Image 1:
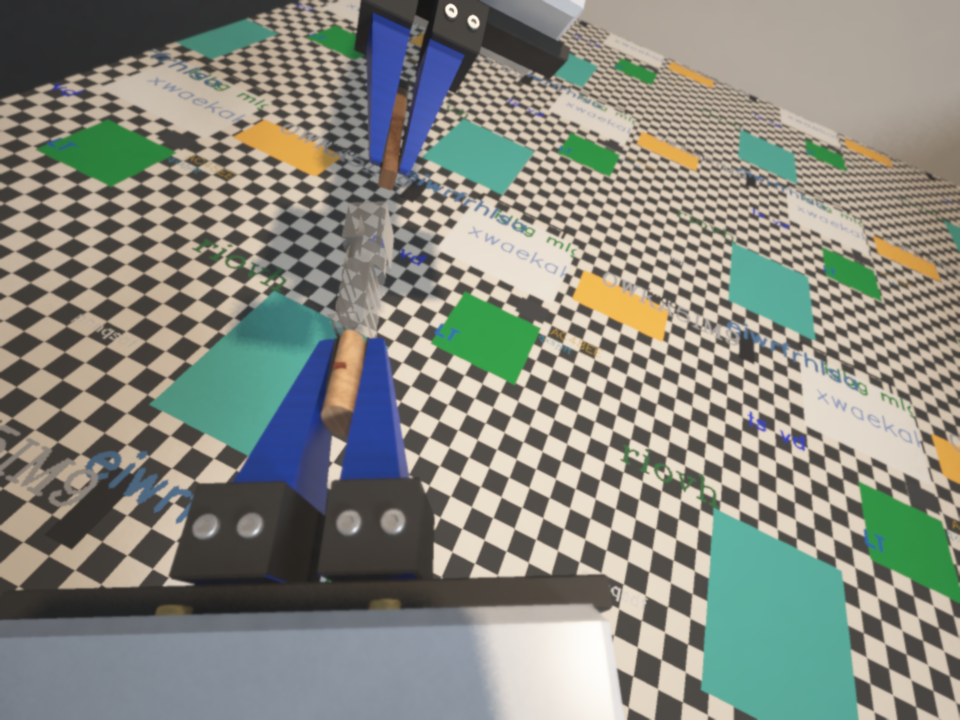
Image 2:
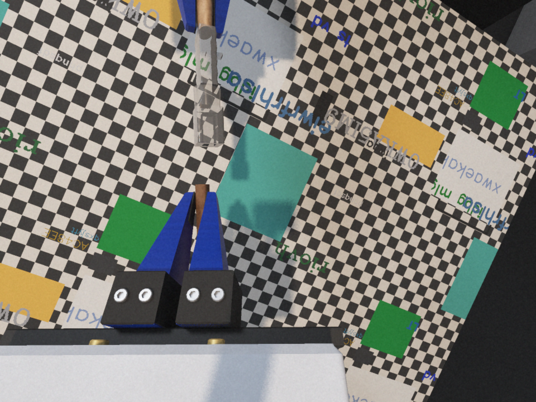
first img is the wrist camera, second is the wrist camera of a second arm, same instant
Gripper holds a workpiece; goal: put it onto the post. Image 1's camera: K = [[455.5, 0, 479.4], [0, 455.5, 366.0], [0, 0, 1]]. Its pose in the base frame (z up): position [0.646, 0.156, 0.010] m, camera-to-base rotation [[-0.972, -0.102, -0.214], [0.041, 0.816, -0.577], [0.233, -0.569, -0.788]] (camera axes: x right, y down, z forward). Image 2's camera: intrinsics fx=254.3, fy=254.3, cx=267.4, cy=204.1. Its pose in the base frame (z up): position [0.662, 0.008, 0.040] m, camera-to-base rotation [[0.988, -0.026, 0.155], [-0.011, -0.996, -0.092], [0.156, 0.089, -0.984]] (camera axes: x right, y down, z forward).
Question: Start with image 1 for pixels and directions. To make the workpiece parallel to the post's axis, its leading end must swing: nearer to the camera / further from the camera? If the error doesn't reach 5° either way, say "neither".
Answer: neither
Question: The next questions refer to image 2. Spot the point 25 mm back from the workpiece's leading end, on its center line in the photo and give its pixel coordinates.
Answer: (207, 92)
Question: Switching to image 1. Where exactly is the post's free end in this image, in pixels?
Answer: (387, 179)
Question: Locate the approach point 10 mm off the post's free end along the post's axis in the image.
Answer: (385, 197)
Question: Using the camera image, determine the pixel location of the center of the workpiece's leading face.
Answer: (371, 220)
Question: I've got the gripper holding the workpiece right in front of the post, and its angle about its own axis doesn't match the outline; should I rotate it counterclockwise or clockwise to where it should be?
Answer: Rotate it 24° clockwise.
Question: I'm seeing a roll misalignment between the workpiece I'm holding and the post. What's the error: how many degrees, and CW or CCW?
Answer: 24° CCW
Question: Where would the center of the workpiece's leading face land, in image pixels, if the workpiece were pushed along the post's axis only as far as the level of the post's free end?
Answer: (377, 185)
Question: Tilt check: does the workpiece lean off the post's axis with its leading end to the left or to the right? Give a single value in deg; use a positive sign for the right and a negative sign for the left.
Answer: 0
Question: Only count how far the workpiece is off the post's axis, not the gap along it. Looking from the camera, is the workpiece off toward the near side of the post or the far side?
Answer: Far side
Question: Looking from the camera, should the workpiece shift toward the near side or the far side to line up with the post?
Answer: Near side
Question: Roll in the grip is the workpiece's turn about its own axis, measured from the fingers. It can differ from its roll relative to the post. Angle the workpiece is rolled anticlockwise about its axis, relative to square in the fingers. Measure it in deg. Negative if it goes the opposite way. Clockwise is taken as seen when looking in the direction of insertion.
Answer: 0
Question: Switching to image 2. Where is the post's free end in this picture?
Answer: (202, 184)
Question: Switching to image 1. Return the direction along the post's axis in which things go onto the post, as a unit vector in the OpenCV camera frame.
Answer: [-0.04, -0.83, 0.56]
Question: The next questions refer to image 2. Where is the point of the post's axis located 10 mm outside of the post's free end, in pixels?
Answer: (201, 163)
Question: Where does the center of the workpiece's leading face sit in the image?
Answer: (208, 145)
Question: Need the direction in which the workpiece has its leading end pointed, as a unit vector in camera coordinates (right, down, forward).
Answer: [0.01, 1.00, 0.09]
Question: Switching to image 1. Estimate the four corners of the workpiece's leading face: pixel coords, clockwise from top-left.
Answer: (347, 202), (386, 200), (394, 237), (358, 239)
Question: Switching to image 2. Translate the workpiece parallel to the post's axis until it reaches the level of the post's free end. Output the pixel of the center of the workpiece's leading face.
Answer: (210, 184)
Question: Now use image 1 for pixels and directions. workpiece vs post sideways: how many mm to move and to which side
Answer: 3 mm, right
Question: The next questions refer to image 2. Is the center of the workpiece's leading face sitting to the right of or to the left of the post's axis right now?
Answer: Right
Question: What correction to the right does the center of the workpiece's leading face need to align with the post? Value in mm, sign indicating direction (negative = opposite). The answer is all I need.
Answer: -4
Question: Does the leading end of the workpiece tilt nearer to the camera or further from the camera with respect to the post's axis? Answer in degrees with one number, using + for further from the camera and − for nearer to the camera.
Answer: 1
